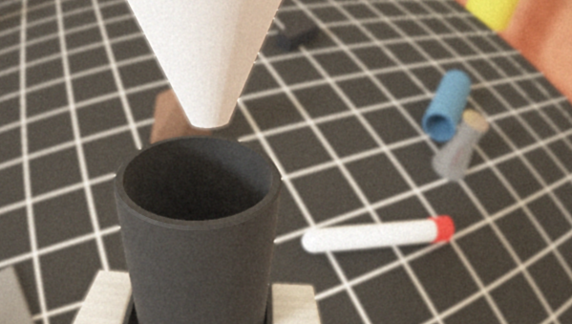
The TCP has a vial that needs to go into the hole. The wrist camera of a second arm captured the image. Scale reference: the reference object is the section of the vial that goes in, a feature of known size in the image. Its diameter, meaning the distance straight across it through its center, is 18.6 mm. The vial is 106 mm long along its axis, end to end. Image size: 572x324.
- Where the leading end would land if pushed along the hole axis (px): (209, 198)
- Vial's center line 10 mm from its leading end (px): (207, 40)
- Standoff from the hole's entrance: 0.0116 m
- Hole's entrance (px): (197, 173)
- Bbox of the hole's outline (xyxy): [122, 137, 272, 220]
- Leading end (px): (209, 121)
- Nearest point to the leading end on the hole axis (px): (196, 101)
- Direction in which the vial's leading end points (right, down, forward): [0.01, 0.86, 0.51]
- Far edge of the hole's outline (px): (198, 137)

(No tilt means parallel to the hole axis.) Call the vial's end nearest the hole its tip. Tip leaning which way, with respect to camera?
Toward the camera.

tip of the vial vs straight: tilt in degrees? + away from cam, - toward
-7°

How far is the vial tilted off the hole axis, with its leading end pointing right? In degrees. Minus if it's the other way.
2

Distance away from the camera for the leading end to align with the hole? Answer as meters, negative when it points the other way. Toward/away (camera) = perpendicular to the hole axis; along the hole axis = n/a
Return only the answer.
0.0063
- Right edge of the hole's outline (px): (272, 172)
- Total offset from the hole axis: 0.0066 m
